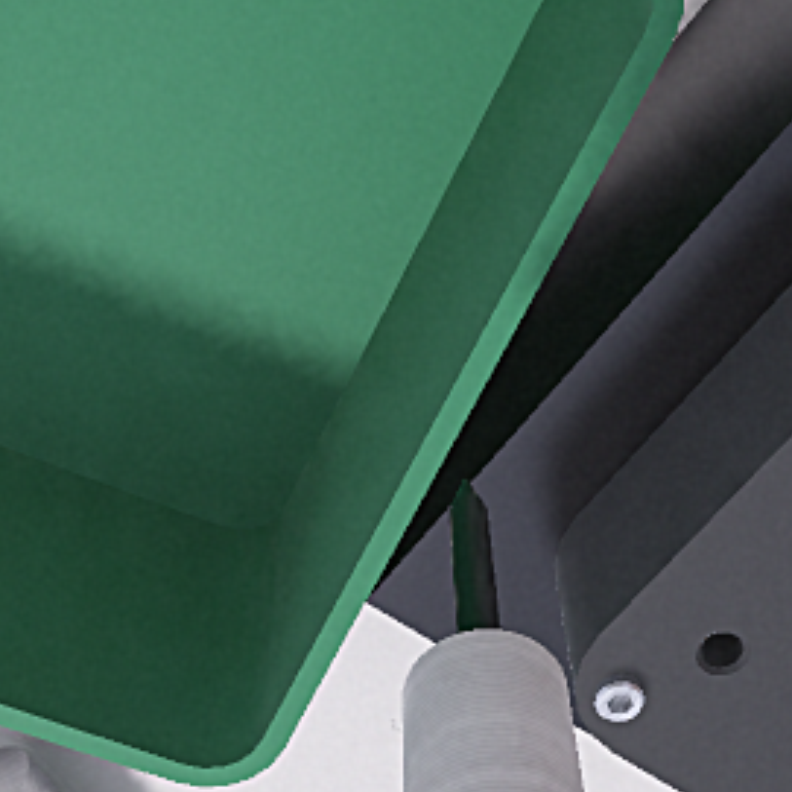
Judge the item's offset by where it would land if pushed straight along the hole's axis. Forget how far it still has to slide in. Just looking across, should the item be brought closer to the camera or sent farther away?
farther away
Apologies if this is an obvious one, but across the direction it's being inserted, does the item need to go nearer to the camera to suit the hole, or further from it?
further
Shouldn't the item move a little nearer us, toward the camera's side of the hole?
No
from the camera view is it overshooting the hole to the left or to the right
to the left
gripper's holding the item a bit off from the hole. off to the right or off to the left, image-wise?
to the left
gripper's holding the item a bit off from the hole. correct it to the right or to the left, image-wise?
to the right
